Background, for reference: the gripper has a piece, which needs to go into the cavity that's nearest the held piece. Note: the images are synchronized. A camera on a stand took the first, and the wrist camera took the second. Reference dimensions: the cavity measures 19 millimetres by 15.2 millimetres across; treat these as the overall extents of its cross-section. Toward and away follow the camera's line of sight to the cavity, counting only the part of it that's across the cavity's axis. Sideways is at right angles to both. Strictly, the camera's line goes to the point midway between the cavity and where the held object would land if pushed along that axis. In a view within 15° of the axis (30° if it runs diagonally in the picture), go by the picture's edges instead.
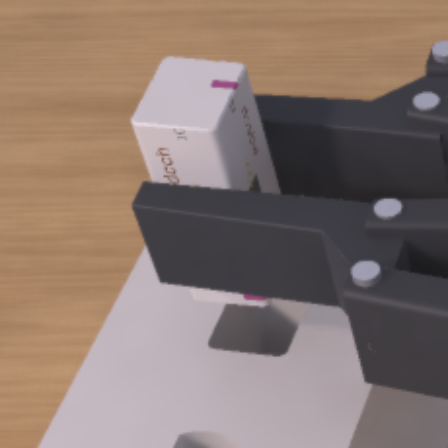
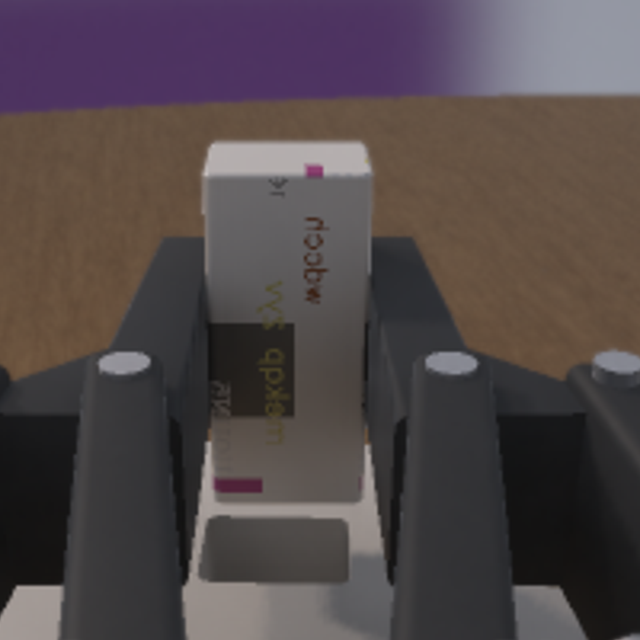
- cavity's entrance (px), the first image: (261, 316)
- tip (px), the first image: (245, 270)
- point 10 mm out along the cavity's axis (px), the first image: (249, 278)
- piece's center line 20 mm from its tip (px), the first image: (219, 187)
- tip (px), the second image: (288, 475)
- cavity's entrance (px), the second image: (275, 548)
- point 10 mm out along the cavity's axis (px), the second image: (275, 482)
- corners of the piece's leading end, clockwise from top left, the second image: (218, 446), (357, 446), (363, 505), (212, 505)
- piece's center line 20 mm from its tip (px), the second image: (288, 328)
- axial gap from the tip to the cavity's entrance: 10.4 mm
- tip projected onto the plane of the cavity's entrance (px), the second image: (288, 543)
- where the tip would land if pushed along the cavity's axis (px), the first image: (257, 310)
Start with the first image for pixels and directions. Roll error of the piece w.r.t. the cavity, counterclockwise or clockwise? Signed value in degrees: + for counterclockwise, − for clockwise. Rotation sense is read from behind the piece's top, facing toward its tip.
1.9
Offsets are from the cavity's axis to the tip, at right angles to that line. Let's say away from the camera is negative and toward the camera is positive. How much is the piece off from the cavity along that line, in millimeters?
-1.9 mm
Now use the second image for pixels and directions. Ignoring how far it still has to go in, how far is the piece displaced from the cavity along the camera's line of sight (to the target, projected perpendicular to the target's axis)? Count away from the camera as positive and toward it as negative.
+1.2 mm
